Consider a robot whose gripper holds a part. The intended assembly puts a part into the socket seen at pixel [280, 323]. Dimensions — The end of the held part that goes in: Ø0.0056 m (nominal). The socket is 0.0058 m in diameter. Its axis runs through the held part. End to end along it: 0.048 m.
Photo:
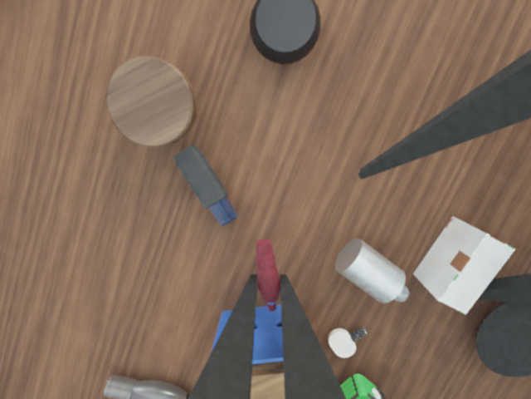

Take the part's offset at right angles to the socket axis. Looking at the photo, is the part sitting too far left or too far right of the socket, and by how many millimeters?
Too far left, 3.5 mm

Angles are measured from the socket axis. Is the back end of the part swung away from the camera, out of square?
No

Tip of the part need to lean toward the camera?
Yes

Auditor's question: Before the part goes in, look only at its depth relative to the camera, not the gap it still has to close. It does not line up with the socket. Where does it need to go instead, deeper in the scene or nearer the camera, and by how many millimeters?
Nearer the camera, 5.1 mm
